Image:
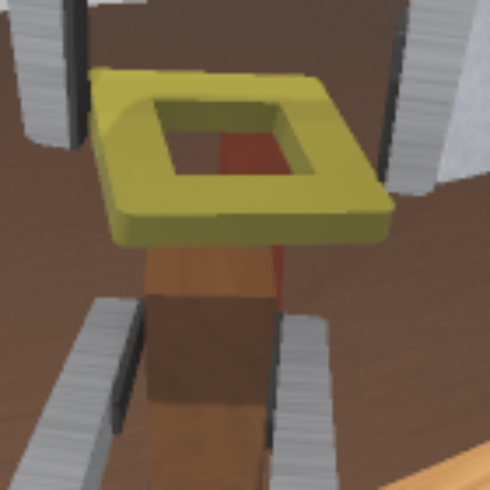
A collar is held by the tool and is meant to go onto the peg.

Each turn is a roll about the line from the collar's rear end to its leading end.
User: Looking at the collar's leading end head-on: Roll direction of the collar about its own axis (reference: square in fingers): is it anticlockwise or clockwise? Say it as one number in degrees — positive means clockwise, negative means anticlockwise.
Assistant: +23

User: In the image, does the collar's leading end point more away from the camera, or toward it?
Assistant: away

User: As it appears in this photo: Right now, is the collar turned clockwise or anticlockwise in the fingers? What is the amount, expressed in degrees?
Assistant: anticlockwise, 23°

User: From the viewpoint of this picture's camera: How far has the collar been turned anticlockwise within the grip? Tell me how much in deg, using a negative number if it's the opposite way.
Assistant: +23
